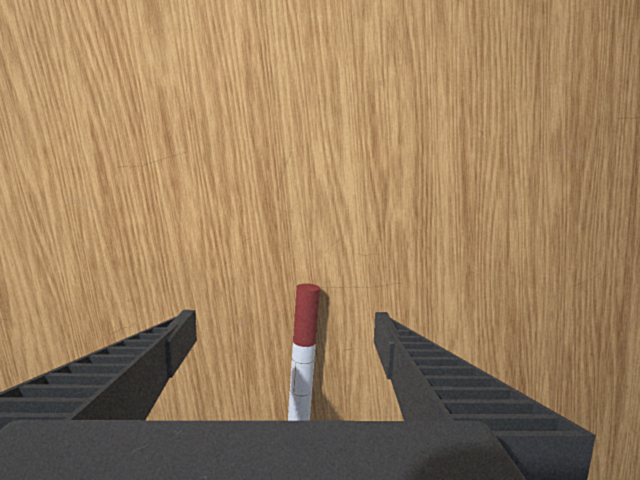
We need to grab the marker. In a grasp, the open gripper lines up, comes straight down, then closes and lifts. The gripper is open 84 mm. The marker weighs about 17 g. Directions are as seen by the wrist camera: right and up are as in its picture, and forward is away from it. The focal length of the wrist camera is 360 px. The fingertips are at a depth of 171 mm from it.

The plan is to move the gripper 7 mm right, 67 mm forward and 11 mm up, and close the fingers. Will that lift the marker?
No.
